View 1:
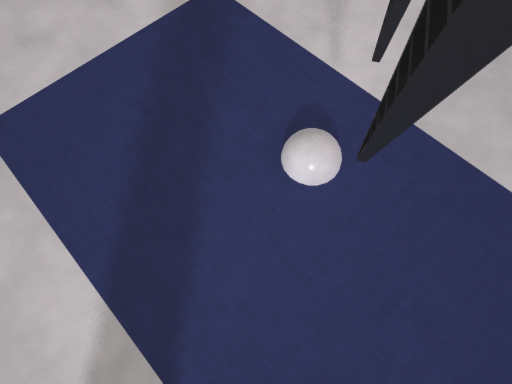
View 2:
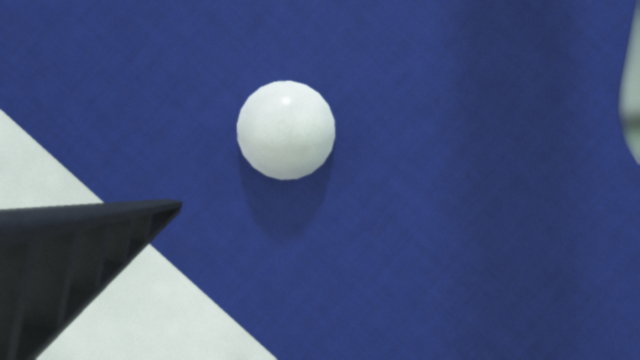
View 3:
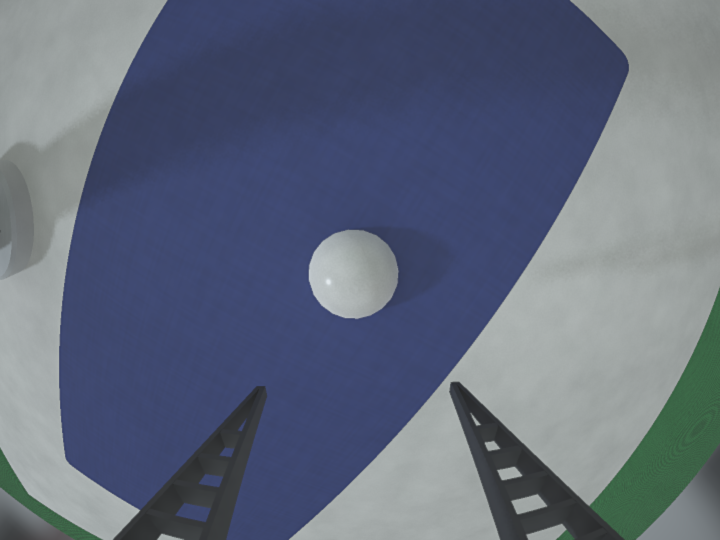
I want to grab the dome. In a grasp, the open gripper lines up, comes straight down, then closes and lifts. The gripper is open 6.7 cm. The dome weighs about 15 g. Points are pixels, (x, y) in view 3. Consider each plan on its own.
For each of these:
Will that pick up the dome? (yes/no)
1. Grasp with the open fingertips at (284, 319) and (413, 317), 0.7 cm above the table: no
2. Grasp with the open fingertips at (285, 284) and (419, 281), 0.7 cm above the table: yes
